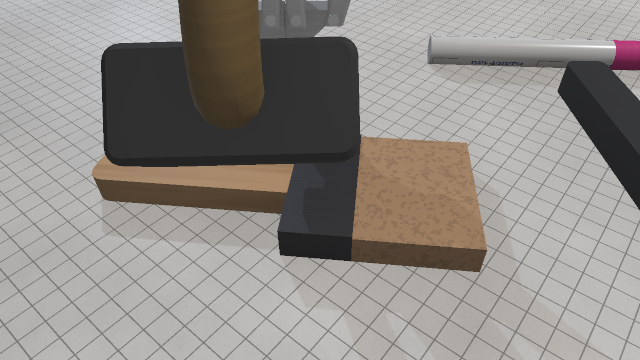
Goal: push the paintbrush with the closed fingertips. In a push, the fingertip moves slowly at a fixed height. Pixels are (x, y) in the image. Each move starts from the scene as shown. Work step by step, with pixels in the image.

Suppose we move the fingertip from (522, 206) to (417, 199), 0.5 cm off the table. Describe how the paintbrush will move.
Center of mass: (318, 189)
The line of the push goes through the center of mass.
That leaves almost no lever to turn it.
Answer: It slides along with almost no turn.

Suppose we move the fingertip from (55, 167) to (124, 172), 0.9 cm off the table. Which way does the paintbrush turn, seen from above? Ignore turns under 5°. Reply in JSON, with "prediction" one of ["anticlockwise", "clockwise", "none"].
Center of mass: (318, 189)
The line of the push goes through the center of mass.
That leaves almost no lever to turn it.
Answer: {"prediction": "none"}
